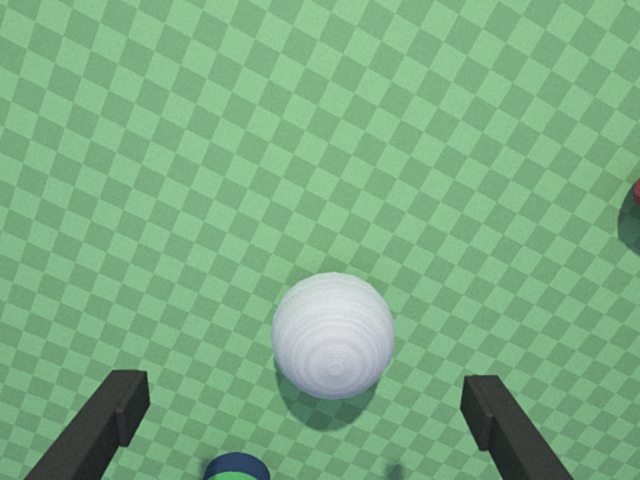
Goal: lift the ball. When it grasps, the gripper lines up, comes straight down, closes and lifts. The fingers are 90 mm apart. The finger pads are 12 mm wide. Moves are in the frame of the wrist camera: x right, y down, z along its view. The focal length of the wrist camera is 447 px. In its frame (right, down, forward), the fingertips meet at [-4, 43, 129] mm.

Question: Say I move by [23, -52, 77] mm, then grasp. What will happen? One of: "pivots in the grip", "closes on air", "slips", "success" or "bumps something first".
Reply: closes on air
